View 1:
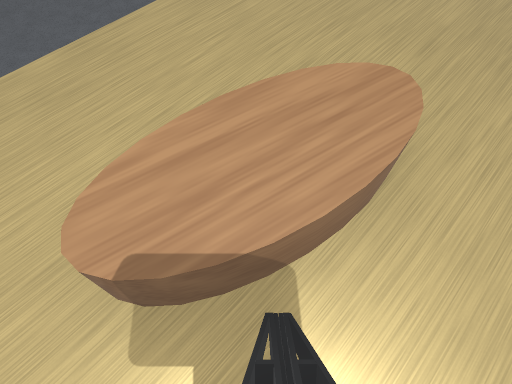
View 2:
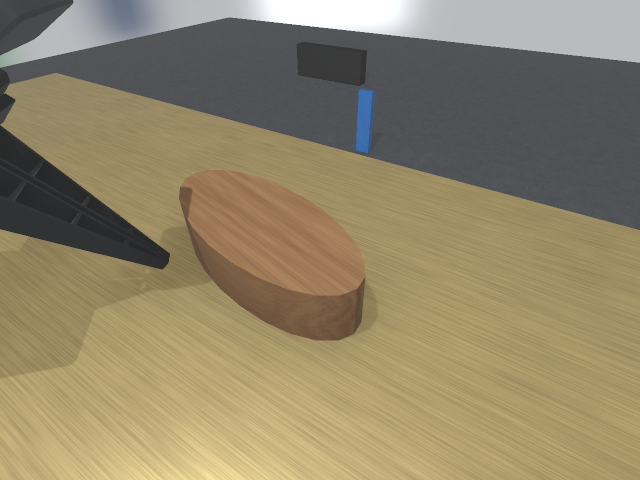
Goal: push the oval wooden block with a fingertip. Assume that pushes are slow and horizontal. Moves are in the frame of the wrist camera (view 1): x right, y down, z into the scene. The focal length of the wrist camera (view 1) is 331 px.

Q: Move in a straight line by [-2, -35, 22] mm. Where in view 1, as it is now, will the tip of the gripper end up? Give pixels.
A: [268, 220]

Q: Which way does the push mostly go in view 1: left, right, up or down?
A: up

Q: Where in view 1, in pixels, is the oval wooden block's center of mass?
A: [265, 173]

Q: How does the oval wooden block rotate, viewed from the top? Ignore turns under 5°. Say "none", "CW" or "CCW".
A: none
